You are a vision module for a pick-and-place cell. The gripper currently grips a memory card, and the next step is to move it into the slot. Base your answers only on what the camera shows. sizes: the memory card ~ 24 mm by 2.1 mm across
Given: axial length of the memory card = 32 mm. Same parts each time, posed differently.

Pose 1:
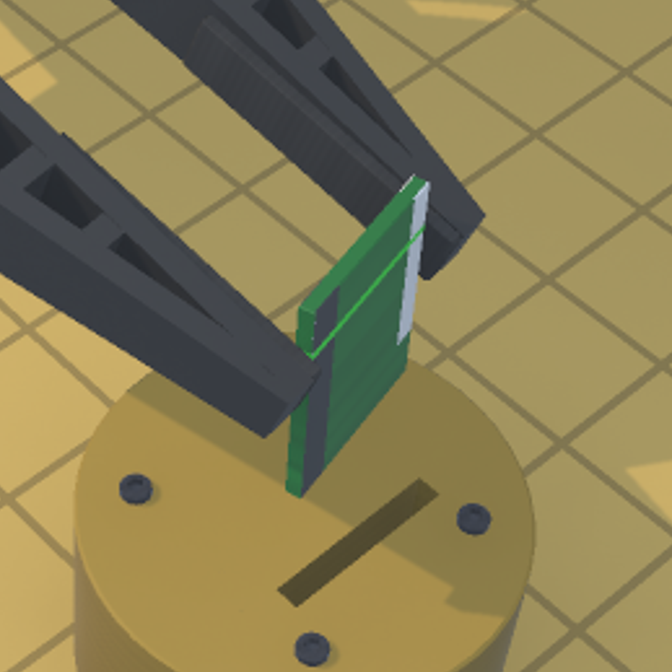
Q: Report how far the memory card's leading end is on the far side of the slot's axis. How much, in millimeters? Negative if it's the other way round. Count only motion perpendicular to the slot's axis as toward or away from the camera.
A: 3.4
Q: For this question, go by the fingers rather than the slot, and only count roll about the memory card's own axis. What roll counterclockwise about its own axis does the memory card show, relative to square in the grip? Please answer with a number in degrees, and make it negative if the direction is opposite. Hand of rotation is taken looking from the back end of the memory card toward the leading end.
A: 5
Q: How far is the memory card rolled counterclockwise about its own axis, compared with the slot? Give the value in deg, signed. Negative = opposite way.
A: 13
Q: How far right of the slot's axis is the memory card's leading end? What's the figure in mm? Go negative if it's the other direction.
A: -3.6
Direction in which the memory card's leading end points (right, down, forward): [0.04, 0.67, 0.74]

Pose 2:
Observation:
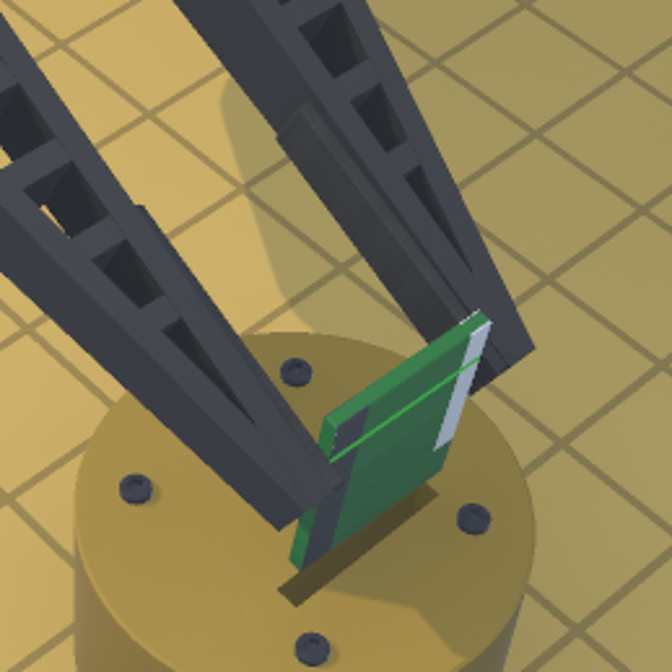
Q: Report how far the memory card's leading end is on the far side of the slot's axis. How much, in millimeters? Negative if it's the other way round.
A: 2.0
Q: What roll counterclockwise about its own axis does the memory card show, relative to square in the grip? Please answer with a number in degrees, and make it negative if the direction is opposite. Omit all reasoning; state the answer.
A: 0
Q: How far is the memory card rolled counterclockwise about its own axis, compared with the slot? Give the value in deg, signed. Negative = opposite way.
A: -2
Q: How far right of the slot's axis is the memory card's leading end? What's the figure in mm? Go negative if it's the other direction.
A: 0.2
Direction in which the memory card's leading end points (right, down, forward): [-0.04, 0.59, 0.81]

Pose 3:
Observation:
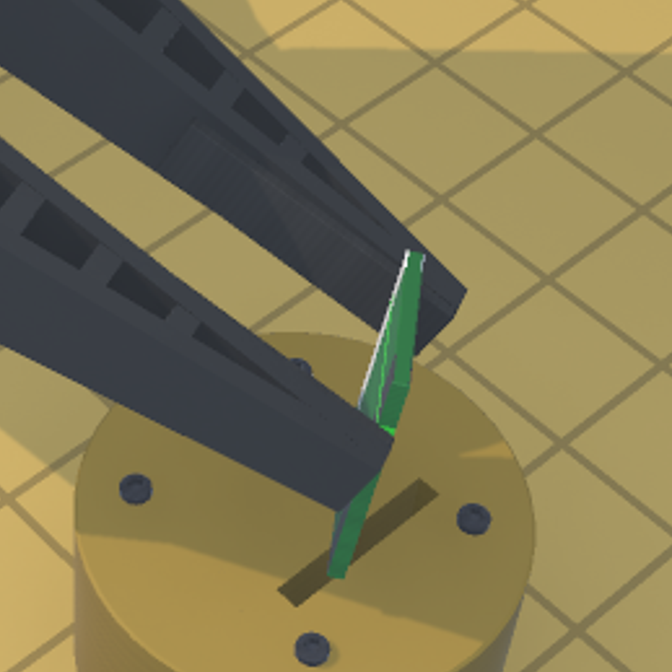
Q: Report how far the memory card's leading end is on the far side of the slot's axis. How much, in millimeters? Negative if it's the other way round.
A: 1.6
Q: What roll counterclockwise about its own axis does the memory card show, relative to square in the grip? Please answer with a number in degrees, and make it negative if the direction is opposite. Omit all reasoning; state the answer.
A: 13
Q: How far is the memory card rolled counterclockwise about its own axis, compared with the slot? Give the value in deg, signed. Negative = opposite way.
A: 37
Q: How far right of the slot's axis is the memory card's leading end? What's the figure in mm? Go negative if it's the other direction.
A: -2.5
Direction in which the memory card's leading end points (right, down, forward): [-0.14, 0.74, 0.66]

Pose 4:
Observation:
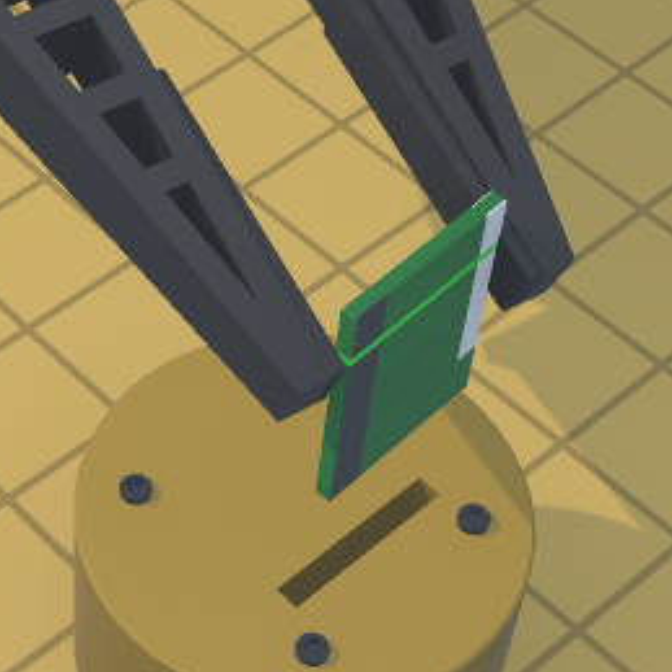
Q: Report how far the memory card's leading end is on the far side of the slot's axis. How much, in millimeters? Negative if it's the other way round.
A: -1.2
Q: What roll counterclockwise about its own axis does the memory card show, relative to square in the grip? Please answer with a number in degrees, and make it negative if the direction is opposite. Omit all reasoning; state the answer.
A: 13
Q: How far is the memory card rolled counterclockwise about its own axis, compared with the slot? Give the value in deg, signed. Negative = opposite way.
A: 2
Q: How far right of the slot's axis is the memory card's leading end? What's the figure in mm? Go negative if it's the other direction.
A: 1.7
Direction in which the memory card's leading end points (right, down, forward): [0.01, 0.64, 0.77]

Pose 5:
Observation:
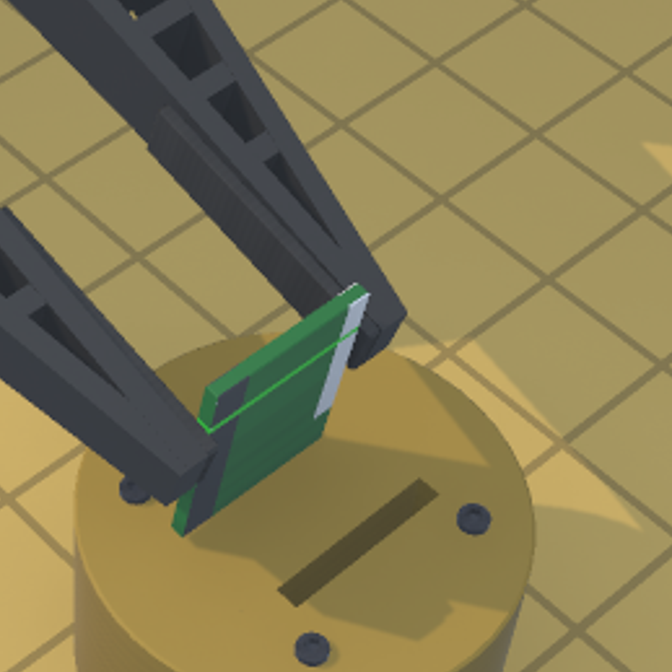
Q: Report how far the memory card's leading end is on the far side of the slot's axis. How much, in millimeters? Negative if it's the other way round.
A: 5.5
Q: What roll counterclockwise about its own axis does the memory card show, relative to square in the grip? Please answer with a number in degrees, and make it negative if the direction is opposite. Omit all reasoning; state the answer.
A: 0
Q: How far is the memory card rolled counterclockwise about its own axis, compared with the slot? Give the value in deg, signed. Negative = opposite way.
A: -1
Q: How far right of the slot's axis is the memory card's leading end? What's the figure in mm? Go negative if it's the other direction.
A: -14.7
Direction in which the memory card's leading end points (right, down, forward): [-0.08, 0.57, 0.82]

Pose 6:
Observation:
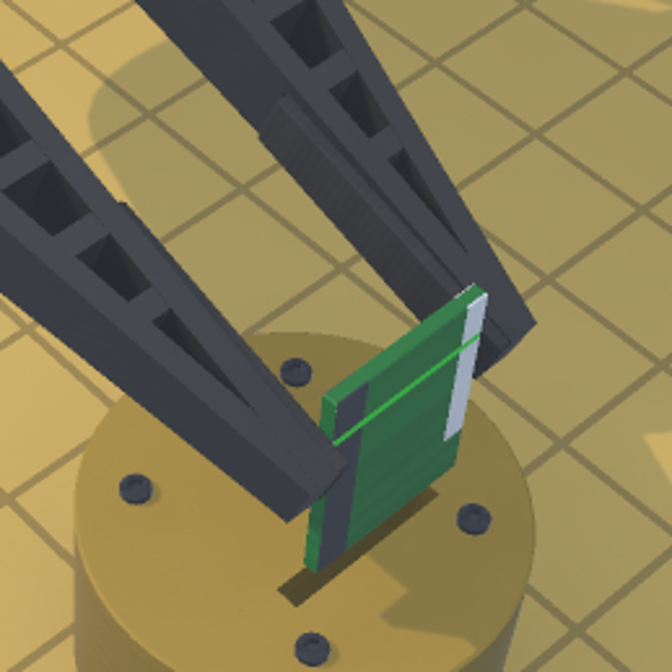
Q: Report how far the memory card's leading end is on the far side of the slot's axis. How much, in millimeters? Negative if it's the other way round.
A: -1.3
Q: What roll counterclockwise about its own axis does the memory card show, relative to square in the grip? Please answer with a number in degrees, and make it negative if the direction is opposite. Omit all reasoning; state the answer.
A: 0
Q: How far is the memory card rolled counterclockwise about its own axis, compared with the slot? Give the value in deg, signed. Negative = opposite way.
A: 0
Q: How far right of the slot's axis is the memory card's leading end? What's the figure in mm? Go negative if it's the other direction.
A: 1.9
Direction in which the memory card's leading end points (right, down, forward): [0.02, 0.65, 0.76]

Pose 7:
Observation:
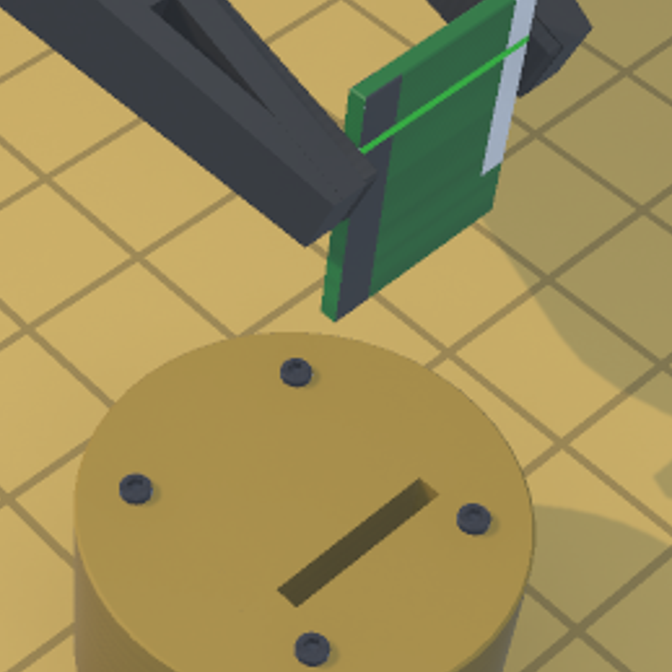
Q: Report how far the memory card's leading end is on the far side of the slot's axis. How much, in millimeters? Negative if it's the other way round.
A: 0.0
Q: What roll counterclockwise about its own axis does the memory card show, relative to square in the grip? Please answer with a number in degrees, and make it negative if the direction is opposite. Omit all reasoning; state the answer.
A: 0
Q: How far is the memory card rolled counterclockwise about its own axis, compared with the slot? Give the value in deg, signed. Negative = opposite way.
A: 0
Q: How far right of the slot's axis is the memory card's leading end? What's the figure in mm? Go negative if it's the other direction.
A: 0.0
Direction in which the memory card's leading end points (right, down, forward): [0.01, 0.64, 0.77]

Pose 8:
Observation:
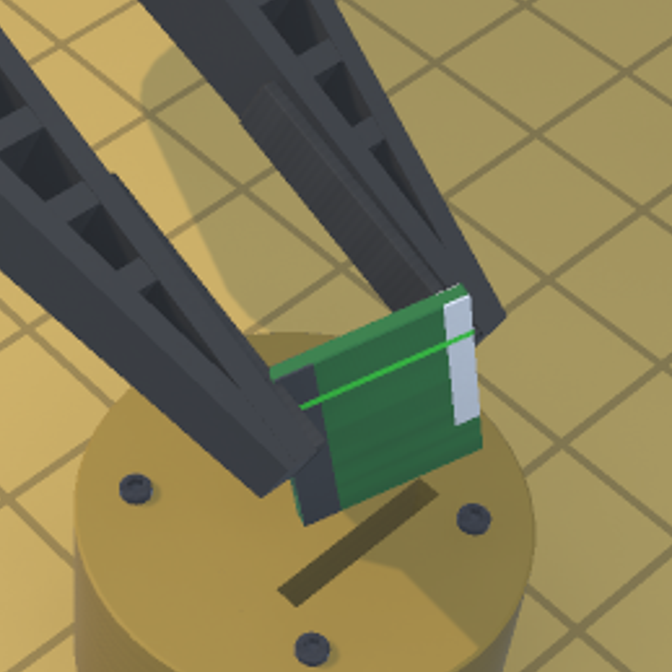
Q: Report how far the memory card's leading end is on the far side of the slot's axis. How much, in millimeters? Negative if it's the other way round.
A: 4.6
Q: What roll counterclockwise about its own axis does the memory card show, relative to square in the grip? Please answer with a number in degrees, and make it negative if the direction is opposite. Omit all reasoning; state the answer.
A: -21
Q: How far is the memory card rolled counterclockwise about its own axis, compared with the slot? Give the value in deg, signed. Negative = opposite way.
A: -21
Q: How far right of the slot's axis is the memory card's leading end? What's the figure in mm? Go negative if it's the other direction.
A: 2.4
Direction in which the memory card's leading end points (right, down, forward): [0.20, 0.58, 0.79]
